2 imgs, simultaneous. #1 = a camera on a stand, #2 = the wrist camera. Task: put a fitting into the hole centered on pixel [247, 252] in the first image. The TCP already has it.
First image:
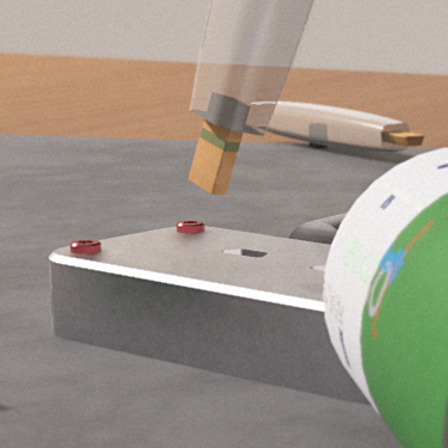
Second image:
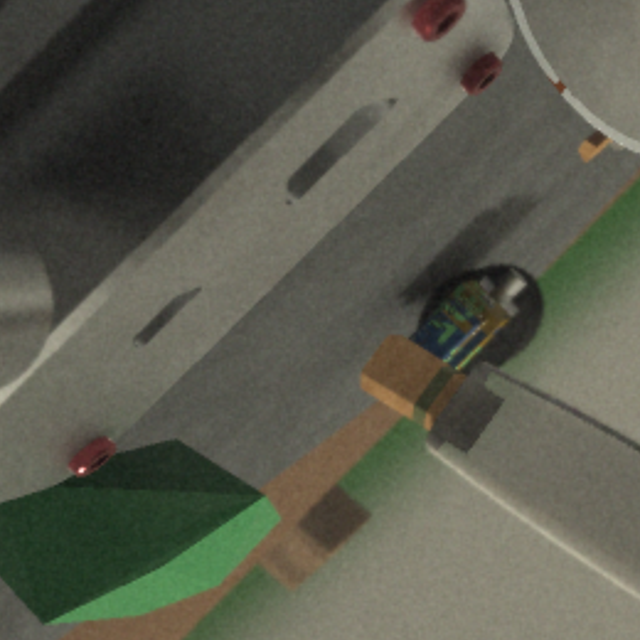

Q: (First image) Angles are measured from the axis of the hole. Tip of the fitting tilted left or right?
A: Left

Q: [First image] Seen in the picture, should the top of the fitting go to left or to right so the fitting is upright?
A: left

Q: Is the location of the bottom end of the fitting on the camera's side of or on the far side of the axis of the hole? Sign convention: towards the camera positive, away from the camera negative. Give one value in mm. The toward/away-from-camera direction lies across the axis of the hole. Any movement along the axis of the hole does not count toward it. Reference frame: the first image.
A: 15.6

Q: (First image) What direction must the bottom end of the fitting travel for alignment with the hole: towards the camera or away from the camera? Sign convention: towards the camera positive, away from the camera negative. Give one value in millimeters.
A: -15.6

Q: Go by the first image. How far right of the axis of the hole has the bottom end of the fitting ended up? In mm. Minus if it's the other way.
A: -5.1

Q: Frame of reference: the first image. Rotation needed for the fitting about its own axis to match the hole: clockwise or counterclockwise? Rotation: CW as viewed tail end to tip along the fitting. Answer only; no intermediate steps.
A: Counterclockwise
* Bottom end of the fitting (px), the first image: (208, 188)
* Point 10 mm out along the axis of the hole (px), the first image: (246, 184)
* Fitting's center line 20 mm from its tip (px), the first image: (249, 41)
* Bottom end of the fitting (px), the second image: (377, 357)
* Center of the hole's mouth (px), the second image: (163, 317)
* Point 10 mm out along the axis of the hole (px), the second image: (261, 406)
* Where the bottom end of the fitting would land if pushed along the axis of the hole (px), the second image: (281, 266)
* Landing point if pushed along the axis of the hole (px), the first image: (211, 275)

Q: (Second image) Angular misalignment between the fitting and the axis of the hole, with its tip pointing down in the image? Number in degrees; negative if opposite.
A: 11

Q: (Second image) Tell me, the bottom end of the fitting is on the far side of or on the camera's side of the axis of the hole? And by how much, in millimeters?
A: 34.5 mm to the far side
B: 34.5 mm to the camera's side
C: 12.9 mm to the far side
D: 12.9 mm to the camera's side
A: C

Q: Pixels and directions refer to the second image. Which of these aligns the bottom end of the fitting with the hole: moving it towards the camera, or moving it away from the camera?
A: Towards
